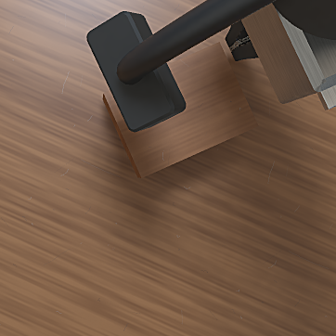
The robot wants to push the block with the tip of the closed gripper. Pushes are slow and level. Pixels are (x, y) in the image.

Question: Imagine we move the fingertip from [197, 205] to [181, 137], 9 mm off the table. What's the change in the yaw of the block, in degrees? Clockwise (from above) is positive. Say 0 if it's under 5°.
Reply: 0
